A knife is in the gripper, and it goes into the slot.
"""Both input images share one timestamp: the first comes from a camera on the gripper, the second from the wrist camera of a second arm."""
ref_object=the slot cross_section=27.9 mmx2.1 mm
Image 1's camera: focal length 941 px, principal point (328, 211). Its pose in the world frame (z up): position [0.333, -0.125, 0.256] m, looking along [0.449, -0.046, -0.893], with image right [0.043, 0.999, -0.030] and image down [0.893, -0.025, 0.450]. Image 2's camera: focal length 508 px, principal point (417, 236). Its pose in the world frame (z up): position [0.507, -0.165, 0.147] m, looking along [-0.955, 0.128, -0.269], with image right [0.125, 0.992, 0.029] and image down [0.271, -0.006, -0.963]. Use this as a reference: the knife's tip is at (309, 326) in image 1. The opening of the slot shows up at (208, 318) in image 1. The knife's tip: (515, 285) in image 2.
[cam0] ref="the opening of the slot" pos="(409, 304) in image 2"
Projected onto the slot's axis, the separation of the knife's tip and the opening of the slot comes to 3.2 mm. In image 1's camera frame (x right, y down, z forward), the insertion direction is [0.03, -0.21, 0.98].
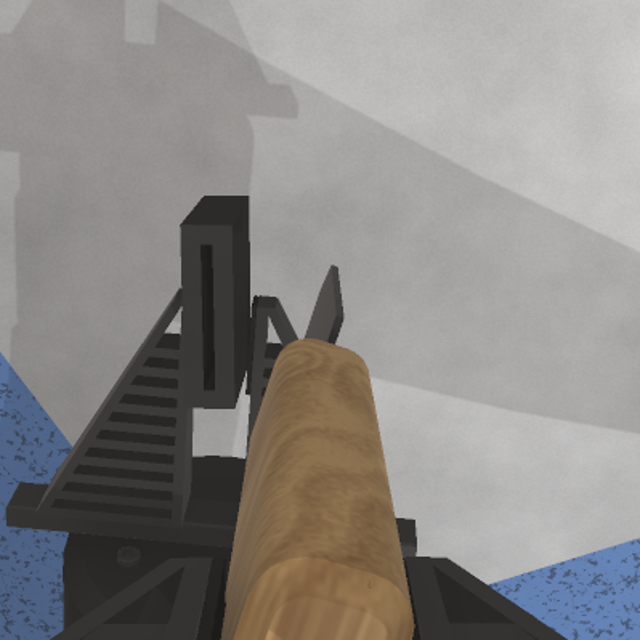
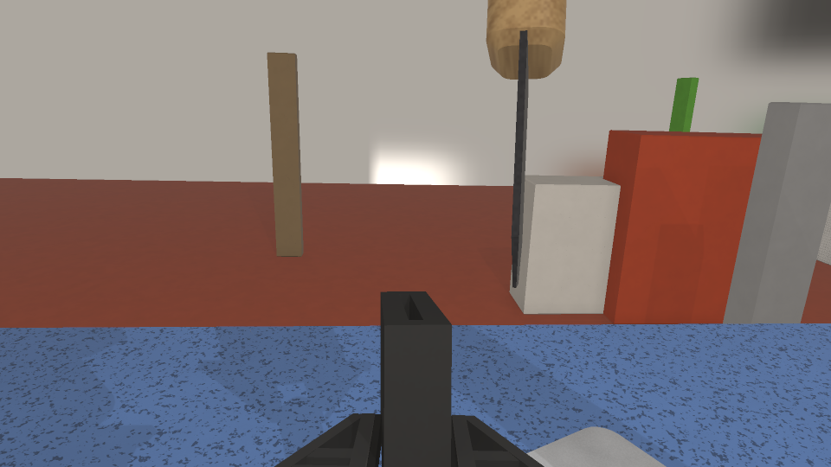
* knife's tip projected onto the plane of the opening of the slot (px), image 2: (515, 303)
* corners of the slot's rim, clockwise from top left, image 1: (200, 244), (212, 244), (215, 390), (203, 390)
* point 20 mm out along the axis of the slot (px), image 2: (409, 188)

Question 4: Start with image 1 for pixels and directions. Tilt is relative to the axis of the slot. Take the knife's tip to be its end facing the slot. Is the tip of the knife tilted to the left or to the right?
The tip is tilted to the left.

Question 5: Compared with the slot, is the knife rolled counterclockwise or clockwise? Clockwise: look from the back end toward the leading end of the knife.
clockwise

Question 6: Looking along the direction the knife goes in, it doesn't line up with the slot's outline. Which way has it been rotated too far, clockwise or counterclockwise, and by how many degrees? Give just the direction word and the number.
clockwise 18
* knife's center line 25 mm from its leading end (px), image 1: (309, 372)
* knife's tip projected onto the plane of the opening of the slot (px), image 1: (310, 320)
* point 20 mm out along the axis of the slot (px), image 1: (188, 359)
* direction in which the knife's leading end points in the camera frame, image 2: [-0.05, 1.00, -0.04]

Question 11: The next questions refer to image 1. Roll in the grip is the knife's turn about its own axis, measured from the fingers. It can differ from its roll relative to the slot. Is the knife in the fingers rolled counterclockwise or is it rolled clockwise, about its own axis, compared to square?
clockwise

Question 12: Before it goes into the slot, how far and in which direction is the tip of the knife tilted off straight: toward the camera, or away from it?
4° away from the camera
